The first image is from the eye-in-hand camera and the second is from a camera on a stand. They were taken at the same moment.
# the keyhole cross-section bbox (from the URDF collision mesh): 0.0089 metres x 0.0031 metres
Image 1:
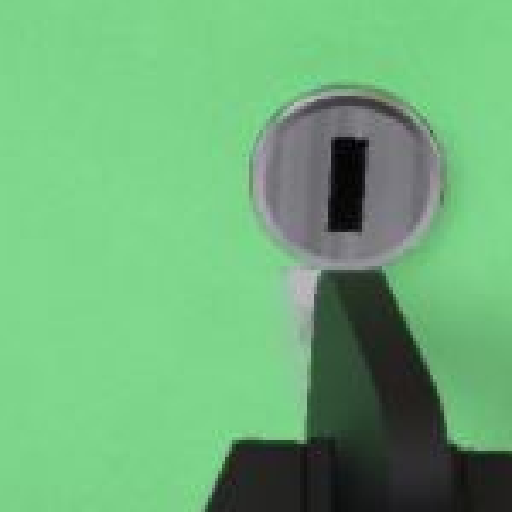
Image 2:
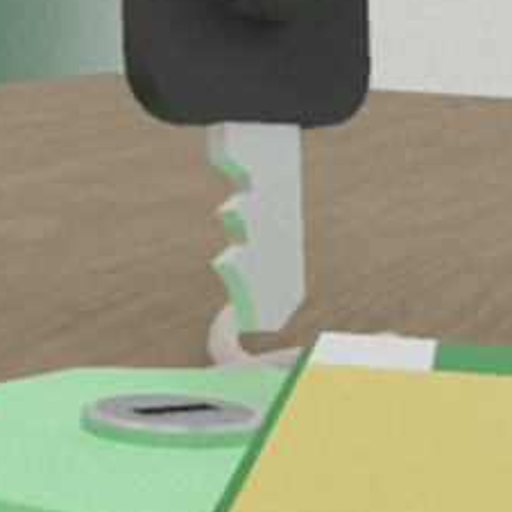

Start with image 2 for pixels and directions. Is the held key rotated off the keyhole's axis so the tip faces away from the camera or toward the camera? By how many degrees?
Toward, 10°

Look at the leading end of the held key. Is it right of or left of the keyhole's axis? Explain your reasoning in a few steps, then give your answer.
Tip at (259, 331), keyhole at (175, 409)
Gap along the axis ≈ 7.7 mm
Pushed straight in, it lands at (254, 414)
Its miss has a component of 79.1 px right
Scale that way ≈ 10.98 px/mm
Offset = 79.1 / 10.98 = 7.2 mm
Final answer: Right

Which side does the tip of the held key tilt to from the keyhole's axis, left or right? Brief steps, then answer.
Tip at (259, 331)
20 mm back along its center line: (252, 109)
If it were straight, that would be at (272, 108)
The difference has a component of 19.9 px left
At about 11.16 px/mm, that's 19.9 / 11.16 = 1.8 mm
Its rear end leans asin(1.8 / 20) = 5° that way, so its tip points right
Final answer: Right

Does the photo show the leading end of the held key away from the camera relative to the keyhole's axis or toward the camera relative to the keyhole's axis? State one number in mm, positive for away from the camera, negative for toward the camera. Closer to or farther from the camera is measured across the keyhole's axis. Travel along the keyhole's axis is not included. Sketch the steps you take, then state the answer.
Image 2: tip at (259, 331), keyhole at (175, 409)
Image 1: tip at (291, 281), keyhole at (347, 184)
Let g be the gap along the axis, d the offset away from image 2's camera, and s the offset to the right in image 2
s ≈ 7.2 mm
In image 2 it looks 7.5 mm out along the axis: 0.98 g + 0.18 d = 7.5
In image 1 it looks -4.7 mm across the axis (right is positive): 0.76 d - 0.65 s = -4.7
Solving: g = 7.7 mm, d = 0.0 mm
Final answer: 0.0
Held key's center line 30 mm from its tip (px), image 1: (363, 488)
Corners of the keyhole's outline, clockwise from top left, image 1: (332, 135), (368, 137), (362, 232), (326, 231)
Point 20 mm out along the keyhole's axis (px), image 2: (187, 190)
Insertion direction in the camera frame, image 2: [-0.05, 0.98, 0.18]
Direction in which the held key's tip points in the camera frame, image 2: [0.03, 1.00, 0.01]
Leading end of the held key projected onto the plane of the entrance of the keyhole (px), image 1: (294, 243)
